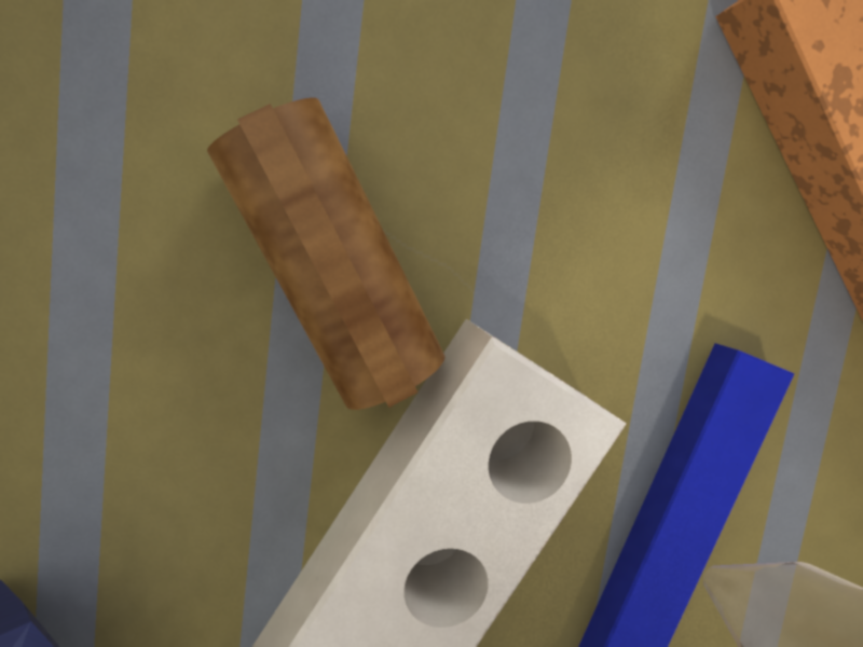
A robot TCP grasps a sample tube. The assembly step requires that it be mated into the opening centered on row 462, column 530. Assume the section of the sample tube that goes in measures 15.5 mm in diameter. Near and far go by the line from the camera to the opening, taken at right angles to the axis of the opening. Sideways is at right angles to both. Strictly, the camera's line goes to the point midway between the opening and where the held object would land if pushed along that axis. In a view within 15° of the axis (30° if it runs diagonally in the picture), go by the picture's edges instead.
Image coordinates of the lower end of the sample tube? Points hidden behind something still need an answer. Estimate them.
(714, 578)
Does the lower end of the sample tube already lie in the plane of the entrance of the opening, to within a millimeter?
no
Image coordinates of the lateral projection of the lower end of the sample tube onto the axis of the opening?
(621, 571)
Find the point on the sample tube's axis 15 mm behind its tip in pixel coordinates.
(799, 628)
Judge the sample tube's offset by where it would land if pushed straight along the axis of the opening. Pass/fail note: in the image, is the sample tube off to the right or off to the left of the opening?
Off to the right
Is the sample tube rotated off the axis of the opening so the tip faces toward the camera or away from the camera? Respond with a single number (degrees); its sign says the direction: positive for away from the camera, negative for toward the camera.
4
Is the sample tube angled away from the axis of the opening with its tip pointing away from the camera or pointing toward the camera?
away
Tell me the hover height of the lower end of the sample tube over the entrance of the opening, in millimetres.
40.6 mm
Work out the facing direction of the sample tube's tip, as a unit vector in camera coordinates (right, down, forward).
[-0.24, 0.01, 0.97]
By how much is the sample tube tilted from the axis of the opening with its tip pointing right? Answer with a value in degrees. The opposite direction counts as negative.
-10
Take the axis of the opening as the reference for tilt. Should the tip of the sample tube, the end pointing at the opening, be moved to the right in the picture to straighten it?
Yes
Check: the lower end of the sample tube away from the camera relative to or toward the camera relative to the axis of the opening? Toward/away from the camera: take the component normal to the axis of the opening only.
away
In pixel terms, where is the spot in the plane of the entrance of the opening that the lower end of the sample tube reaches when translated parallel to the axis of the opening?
(596, 469)
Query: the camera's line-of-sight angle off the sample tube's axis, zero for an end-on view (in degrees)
43°
